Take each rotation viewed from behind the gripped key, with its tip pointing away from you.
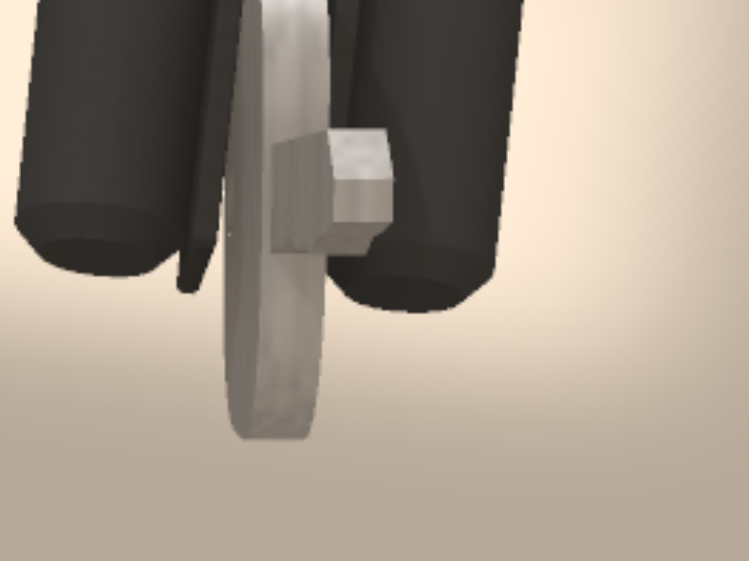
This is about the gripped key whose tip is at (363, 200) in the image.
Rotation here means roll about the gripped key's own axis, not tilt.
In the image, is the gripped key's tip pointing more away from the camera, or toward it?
Toward
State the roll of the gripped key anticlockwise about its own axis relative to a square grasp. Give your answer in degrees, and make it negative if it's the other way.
-6.9
